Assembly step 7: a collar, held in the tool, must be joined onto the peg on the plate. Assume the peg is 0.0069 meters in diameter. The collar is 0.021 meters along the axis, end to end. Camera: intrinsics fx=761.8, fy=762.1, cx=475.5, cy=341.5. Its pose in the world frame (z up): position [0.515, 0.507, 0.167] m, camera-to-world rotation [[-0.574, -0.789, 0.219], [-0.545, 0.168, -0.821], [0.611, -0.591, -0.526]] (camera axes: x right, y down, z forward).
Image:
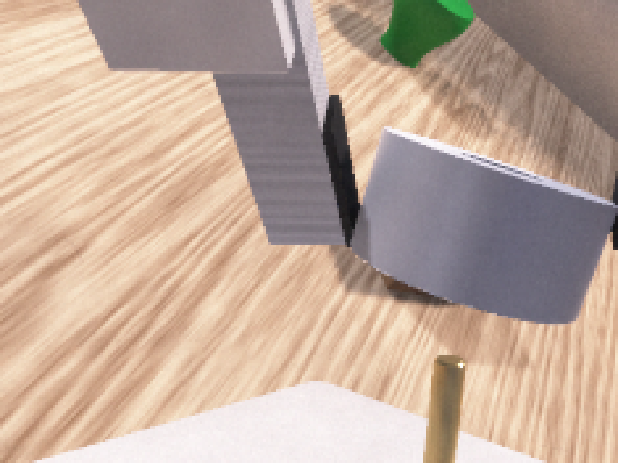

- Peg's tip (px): (450, 358)
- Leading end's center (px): (465, 279)
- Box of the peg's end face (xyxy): [436, 354, 464, 363]
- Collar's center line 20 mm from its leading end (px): (500, 173)
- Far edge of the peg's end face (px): (451, 354)
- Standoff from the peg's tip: 19.1 mm
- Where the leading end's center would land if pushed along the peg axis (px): (454, 378)
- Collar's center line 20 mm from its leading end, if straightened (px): (478, 168)
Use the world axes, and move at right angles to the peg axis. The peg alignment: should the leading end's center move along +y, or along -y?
-y
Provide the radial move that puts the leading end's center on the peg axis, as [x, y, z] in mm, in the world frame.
[5.8, -9.5, -4.7]
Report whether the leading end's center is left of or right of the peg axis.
Right
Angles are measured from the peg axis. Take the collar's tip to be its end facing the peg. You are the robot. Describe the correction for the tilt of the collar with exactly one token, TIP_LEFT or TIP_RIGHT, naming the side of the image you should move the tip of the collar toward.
TIP_RIGHT
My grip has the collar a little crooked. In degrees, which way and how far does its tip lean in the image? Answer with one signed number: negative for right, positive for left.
11°
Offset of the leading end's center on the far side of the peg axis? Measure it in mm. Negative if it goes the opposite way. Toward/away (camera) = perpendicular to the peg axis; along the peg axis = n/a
-12.0
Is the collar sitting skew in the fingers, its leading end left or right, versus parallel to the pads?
Left
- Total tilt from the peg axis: 11°
